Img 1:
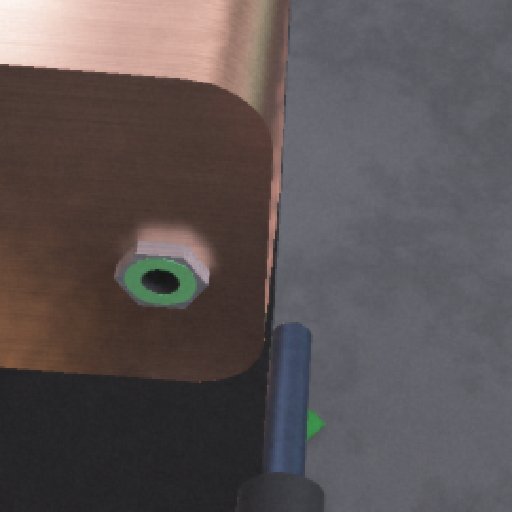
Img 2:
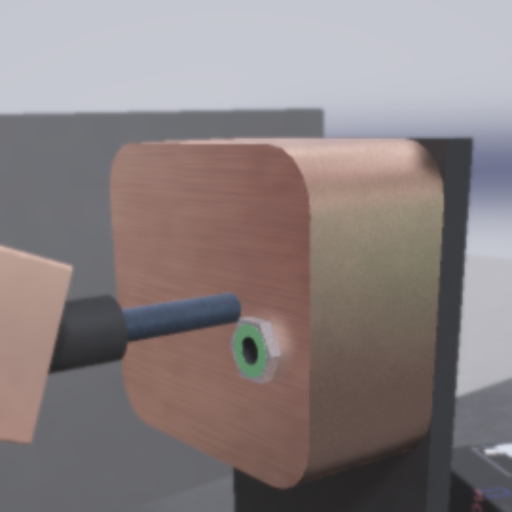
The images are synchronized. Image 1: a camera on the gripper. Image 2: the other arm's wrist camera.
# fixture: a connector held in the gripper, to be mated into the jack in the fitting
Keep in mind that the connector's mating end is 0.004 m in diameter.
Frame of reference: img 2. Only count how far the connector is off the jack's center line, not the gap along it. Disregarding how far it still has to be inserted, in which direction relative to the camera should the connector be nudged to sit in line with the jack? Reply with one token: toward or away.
away
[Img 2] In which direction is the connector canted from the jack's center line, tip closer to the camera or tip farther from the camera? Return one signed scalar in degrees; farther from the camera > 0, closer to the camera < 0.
1
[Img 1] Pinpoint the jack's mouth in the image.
(160, 281)
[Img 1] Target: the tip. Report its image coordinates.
(292, 330)
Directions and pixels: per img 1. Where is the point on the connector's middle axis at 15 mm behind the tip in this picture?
(283, 465)
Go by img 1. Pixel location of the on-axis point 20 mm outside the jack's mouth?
(131, 437)
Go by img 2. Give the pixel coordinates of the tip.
(235, 307)
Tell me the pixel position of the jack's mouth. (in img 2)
(249, 350)
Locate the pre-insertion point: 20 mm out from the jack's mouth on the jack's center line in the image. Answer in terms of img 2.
(135, 373)
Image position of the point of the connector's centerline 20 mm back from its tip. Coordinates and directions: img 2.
(96, 330)
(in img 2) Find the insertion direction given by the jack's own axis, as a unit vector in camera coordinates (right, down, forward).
[0.82, -0.22, 0.53]
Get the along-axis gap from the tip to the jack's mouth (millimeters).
13 mm
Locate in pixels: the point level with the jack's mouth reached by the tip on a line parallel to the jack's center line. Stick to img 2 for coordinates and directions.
(315, 294)
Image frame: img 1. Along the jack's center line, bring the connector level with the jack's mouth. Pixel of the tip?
(300, 229)
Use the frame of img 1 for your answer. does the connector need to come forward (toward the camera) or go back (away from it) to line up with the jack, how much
back, 12 mm
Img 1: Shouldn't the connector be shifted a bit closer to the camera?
No
